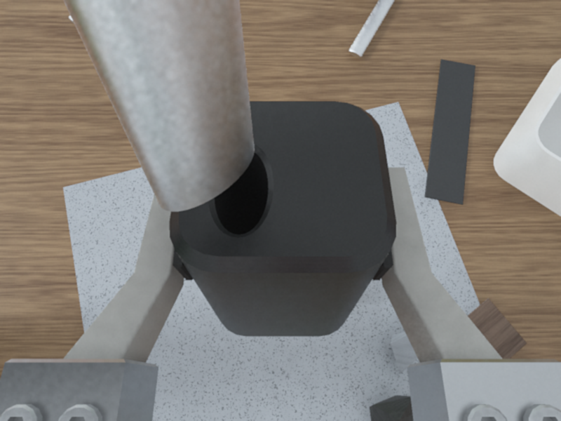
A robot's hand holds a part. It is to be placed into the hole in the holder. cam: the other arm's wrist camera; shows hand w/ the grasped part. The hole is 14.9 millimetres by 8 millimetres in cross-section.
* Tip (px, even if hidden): (209, 176)
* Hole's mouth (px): (240, 186)
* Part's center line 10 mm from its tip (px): (193, 112)
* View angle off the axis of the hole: 32 degrees
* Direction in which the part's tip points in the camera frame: [0.01, 0.57, 0.82]
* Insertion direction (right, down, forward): [0.00, 0.47, 0.88]
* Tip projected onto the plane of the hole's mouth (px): (221, 214)
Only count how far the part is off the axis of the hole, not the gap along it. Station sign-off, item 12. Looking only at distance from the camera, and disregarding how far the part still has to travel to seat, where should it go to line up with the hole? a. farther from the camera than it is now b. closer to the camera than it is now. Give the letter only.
a
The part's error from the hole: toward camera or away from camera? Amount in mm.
Toward camera, 4 mm.
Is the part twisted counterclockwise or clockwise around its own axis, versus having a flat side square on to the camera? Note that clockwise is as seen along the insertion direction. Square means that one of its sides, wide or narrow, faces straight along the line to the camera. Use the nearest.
Counterclockwise
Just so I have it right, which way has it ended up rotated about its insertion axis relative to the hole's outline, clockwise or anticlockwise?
Clockwise
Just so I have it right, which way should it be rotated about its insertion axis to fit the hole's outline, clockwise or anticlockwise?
Anticlockwise
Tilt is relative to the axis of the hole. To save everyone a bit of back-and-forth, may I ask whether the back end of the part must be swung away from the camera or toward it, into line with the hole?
Toward
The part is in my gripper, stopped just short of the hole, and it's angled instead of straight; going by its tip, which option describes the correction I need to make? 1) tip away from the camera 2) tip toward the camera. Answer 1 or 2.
1
